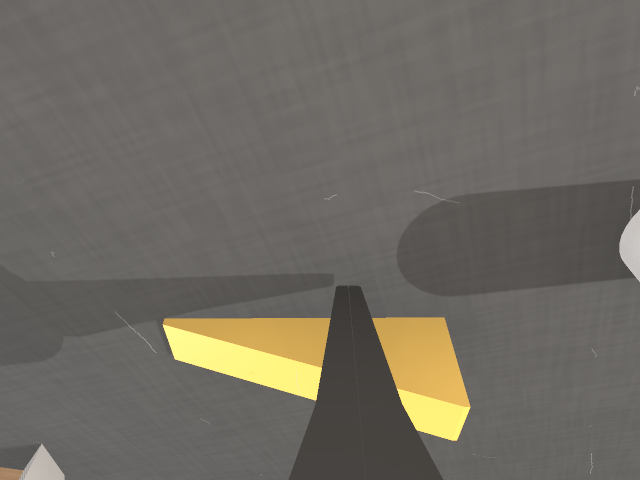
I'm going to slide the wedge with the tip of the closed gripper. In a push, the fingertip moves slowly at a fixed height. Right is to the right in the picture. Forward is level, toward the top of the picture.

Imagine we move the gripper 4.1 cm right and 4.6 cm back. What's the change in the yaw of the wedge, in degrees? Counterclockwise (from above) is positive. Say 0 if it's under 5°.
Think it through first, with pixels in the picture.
The push goes from [347, 290] to [440, 367].
In the picture, it goes mostly right.
The center of mass is at [345, 362]. Projected to the push's height, it's at [344, 349].
The push's line passes above the center of mass.
Pushing right, above the center of mass, turns it clockwise.
Answer: -24

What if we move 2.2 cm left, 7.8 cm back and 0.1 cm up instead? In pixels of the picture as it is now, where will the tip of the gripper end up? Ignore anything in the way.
[293, 408]

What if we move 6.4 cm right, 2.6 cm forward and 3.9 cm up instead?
[617, 328]

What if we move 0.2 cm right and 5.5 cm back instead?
[346, 379]

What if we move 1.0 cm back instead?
[346, 309]
